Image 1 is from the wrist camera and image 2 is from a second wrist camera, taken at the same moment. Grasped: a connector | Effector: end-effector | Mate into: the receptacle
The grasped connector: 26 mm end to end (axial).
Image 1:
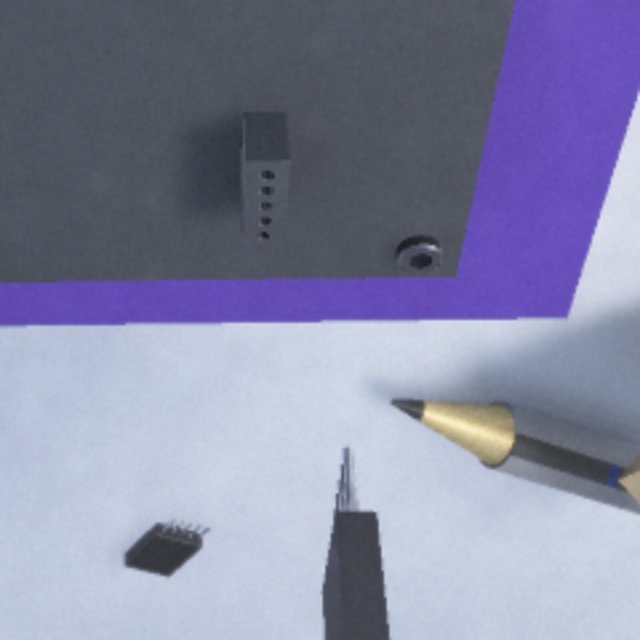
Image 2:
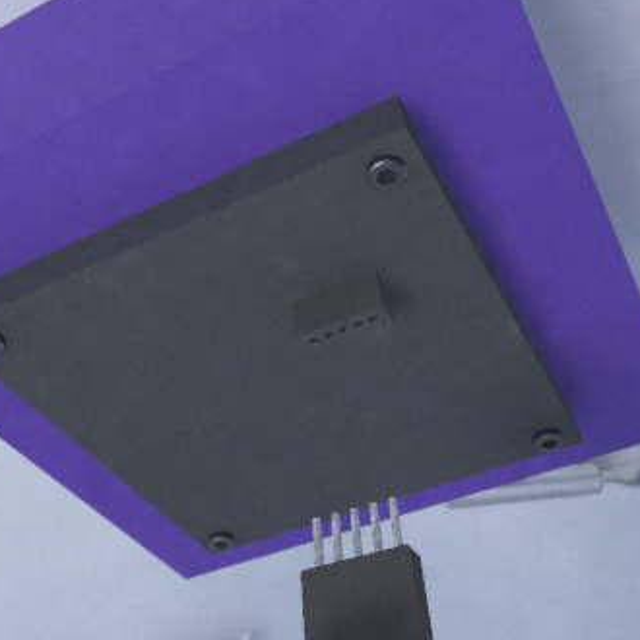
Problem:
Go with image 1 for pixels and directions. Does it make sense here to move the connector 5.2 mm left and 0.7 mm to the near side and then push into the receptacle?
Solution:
Yes. It's already straight, so go ahead.
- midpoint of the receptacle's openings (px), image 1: (265, 207)
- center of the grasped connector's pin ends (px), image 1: (342, 481)
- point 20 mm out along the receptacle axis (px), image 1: (276, 362)
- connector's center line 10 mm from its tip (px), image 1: (351, 591)
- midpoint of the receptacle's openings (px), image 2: (344, 330)
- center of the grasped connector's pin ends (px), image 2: (353, 509)
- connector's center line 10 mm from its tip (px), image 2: (362, 593)
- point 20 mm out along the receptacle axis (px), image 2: (359, 443)
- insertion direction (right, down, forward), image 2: [-0.02, -0.63, 0.77]
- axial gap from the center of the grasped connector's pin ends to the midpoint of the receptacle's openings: 32.4 mm
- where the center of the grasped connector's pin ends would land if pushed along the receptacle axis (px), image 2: (330, 310)
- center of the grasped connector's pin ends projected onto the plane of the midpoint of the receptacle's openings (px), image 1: (312, 207)
